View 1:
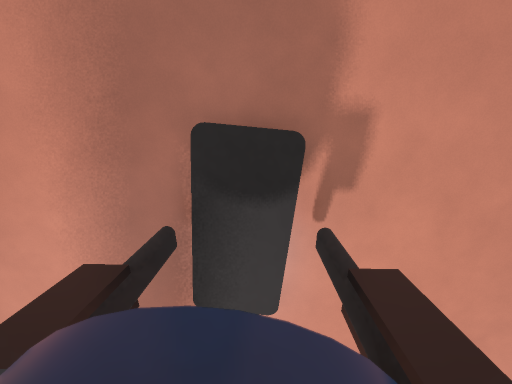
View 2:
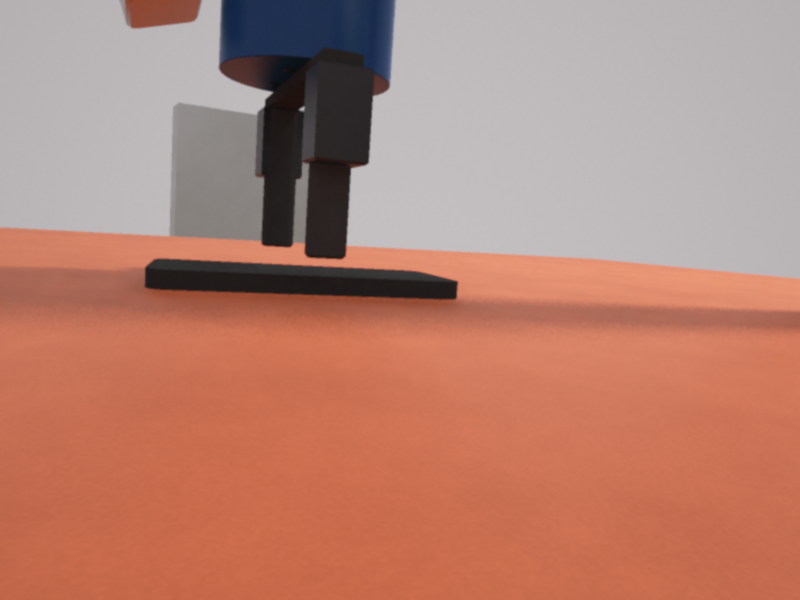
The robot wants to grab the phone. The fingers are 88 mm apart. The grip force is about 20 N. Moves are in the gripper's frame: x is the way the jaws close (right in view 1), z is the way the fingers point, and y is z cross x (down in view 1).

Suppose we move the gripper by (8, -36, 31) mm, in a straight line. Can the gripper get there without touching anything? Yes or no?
No

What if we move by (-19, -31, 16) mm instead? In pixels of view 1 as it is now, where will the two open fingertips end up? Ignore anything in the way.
(154, 184) and (284, 185)
